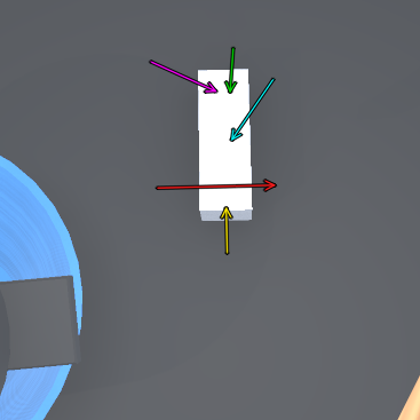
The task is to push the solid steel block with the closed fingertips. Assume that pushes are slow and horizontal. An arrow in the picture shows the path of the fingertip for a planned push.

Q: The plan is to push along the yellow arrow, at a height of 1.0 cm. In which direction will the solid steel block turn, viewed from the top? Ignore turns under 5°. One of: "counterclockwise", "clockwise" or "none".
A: none
